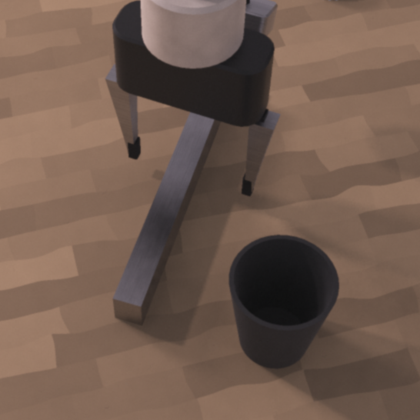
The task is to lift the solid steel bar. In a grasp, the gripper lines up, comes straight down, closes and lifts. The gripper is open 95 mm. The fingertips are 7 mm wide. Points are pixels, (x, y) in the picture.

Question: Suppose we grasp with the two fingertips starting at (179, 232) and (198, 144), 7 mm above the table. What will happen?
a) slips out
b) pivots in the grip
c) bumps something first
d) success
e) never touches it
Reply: c
